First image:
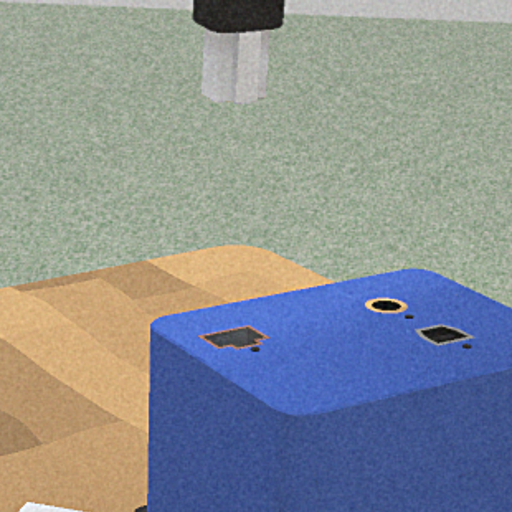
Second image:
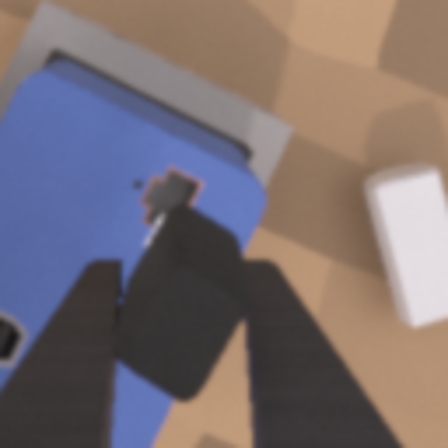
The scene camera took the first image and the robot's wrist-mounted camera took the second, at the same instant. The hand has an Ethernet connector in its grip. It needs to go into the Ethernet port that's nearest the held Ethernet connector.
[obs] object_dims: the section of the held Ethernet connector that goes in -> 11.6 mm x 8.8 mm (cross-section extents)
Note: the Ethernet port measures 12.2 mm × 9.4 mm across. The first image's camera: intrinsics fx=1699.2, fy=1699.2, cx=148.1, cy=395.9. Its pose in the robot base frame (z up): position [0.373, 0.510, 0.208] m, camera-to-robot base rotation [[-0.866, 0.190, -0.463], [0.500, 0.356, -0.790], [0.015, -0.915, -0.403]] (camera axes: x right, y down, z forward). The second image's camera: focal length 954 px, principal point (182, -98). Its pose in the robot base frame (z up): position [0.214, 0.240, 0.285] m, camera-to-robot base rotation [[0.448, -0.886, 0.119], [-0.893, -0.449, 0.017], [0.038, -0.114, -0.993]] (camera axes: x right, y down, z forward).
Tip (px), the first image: (233, 96)
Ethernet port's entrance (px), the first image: (233, 337)
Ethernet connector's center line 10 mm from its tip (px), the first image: (236, 48)
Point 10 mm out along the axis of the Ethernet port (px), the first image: (235, 294)
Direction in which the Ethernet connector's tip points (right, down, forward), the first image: [-0.03, 0.90, 0.44]
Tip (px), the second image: (182, 244)
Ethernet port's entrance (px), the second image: (172, 202)
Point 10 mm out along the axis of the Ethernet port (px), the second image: (174, 211)
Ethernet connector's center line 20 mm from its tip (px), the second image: (183, 275)
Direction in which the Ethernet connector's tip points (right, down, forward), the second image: [0.00, 0.14, 0.99]
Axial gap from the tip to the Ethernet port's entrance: 55.0 mm
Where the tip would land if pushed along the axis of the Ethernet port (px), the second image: (173, 184)
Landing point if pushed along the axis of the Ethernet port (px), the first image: (224, 342)
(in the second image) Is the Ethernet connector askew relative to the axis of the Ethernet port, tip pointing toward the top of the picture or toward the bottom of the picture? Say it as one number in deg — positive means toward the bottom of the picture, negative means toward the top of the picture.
1
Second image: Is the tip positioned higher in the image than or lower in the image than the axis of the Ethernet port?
Higher
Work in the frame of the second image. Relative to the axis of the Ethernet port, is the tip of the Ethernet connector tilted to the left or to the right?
Right
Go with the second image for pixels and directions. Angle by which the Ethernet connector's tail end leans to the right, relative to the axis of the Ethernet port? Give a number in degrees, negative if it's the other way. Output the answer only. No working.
-2
